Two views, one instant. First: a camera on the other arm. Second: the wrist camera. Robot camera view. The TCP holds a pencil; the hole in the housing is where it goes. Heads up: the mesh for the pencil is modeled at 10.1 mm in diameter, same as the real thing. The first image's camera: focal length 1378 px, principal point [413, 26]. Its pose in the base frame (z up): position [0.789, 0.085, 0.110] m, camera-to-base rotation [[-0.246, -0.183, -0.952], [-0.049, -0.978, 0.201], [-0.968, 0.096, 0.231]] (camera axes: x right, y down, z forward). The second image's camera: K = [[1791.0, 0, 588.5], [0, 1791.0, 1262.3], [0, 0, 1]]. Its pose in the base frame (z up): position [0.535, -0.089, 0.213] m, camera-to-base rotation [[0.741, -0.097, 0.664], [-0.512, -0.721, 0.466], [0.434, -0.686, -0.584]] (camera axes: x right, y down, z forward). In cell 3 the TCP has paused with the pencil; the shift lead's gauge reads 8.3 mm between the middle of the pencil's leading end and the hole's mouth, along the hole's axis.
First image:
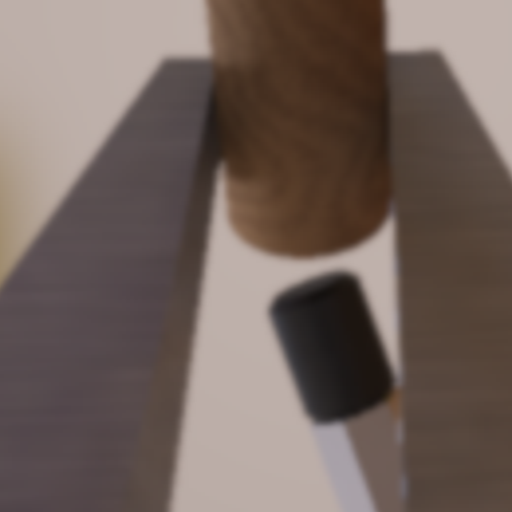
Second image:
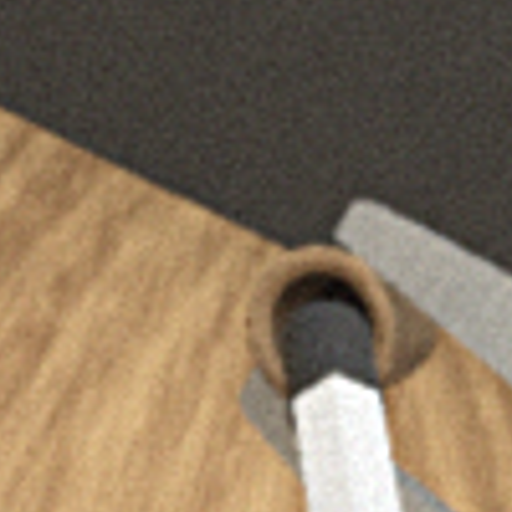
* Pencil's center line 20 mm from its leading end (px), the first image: [377, 465]
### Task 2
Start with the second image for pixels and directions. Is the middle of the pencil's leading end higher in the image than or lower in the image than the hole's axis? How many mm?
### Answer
Lower, 1 mm
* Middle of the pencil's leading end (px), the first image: [309, 284]
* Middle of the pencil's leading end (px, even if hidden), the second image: [325, 340]
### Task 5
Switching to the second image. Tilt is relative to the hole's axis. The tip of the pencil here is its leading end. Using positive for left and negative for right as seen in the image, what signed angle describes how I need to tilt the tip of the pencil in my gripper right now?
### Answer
-9.9°
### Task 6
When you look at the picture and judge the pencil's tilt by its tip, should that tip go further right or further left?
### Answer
The tip should go further right.
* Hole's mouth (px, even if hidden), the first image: [310, 209]
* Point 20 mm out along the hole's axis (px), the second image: [295, 336]
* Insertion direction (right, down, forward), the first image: [-0.02, -0.87, -0.49]
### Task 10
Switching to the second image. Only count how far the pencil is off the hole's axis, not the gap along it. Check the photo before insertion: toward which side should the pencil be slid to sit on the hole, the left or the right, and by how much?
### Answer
The left, 2 mm
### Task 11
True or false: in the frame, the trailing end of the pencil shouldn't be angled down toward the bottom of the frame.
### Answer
True
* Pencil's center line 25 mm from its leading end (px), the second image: [350, 492]
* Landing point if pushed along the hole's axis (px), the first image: [305, 219]
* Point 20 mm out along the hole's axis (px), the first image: [319, 359]
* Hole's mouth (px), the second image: [320, 331]
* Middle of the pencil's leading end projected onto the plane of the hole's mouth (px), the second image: [334, 338]
